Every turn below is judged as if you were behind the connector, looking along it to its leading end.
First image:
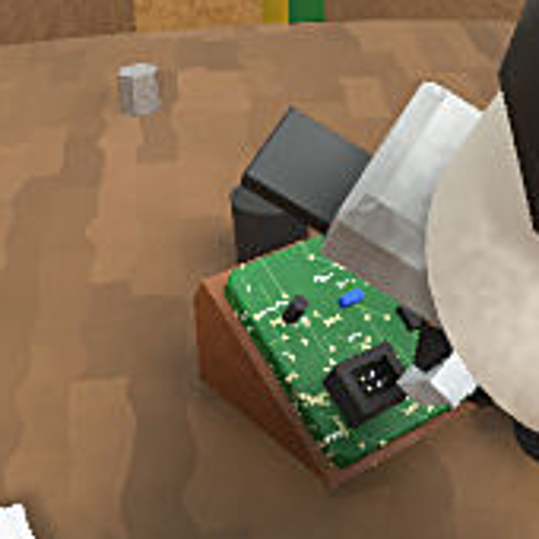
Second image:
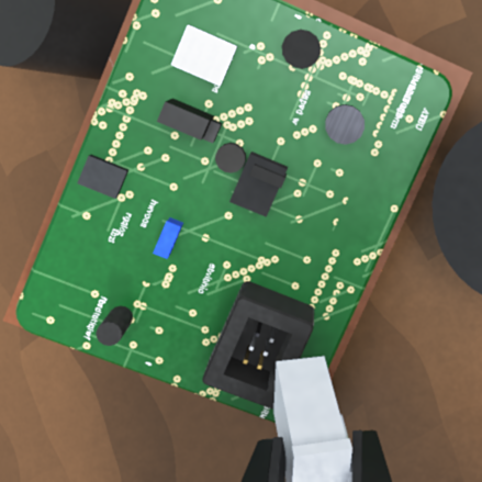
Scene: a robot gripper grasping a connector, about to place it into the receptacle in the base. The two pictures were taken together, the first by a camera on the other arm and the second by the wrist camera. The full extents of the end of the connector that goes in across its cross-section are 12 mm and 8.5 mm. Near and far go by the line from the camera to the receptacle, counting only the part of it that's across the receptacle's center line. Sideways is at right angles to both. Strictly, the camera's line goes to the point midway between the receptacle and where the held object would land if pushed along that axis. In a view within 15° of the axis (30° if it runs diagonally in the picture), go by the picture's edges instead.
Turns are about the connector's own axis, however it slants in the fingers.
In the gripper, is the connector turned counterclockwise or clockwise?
clockwise
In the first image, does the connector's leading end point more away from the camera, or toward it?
away
